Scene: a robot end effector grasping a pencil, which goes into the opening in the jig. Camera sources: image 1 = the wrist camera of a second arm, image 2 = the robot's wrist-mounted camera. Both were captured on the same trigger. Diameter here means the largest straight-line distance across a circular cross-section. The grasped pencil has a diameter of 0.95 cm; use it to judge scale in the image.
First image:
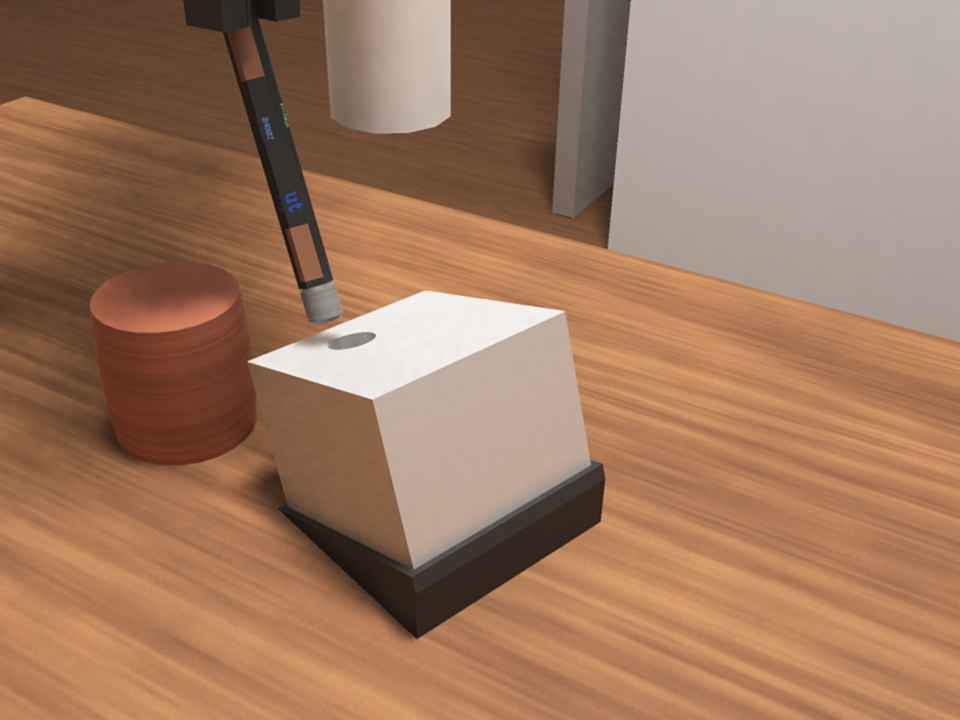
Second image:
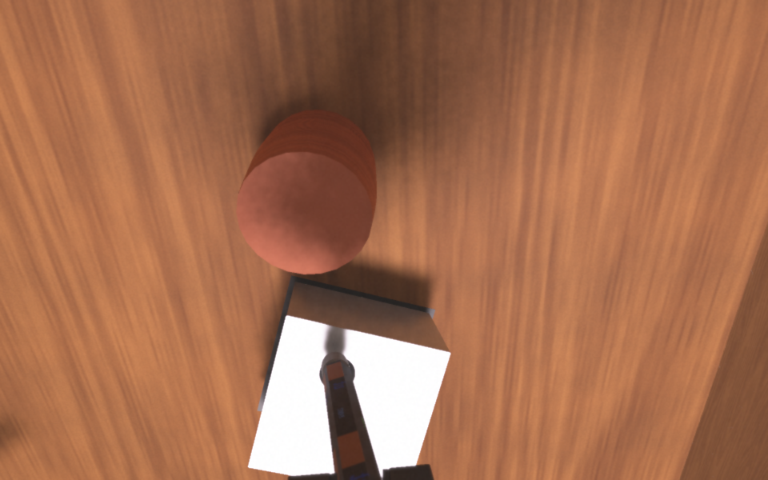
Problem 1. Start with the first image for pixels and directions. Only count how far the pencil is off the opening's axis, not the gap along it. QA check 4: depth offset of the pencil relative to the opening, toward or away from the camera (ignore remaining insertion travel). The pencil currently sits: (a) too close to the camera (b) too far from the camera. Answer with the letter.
b
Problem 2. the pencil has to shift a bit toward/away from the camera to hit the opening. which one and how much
toward, 3.9 mm
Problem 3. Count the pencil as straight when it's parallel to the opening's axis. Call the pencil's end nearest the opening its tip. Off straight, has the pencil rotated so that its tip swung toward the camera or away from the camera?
Toward the camera
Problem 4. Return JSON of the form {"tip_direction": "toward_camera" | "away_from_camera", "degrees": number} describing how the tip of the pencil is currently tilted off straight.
{"tip_direction": "toward_camera", "degrees": 7}
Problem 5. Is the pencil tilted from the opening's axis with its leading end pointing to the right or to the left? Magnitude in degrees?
2 degrees right
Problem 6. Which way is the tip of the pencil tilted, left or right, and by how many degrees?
Right, 2 degrees
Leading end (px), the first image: x=326, y=320
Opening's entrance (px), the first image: x=351, y=340
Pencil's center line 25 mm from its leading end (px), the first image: x=300, y=229
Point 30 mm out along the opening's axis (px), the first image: x=325, y=231
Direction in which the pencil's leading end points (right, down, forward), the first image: [0.25, 0.95, 0.21]
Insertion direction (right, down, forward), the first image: [0.19, 0.93, 0.33]
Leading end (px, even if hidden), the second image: x=334, y=364
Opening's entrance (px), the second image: x=337, y=373
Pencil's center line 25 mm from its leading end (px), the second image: x=339, y=389
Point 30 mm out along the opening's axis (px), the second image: x=338, y=417
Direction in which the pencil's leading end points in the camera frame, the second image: [-0.15, -0.08, 0.99]
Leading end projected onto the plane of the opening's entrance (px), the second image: x=334, y=357
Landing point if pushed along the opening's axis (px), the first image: x=331, y=341
